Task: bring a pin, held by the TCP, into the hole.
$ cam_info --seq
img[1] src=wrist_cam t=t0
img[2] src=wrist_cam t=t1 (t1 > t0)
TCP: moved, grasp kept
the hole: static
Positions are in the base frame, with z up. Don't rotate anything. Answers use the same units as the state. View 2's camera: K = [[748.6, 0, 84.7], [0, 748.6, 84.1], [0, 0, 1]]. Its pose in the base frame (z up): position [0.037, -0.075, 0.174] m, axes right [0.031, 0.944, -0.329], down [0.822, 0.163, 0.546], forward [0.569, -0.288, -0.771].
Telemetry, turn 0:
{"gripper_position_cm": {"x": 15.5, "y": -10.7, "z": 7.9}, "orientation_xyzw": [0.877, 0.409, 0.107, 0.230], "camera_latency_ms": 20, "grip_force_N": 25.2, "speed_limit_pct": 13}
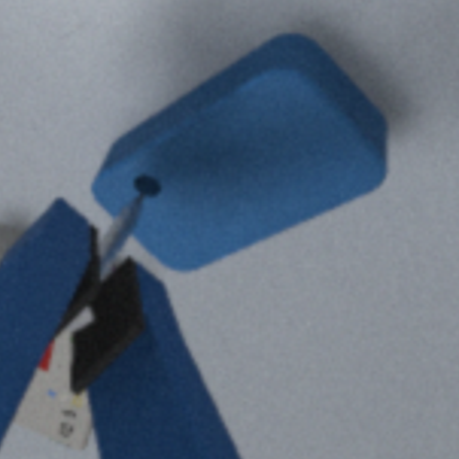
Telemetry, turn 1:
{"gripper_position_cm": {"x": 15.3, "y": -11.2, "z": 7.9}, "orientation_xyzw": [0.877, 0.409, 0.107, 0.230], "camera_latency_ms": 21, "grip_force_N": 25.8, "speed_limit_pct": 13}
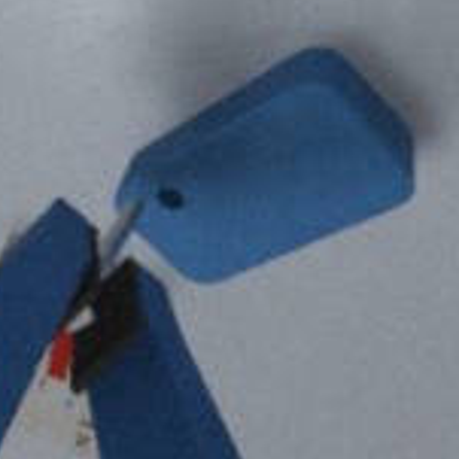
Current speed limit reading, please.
13%
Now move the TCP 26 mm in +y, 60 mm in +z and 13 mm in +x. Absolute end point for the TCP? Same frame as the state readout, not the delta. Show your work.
Now at {"x": 15.3, "y": -11.2, "z": 7.9}
Move by {"x": 1.3, "y": 2.6, "z": 6.0}
x: 15.3 + 1.3 = 16.6
y: -11.2 + 2.6 = -8.6
z: 7.9 + 6.0 = 13.9
=> {"x": 16.6, "y": -8.6, "z": 13.9}
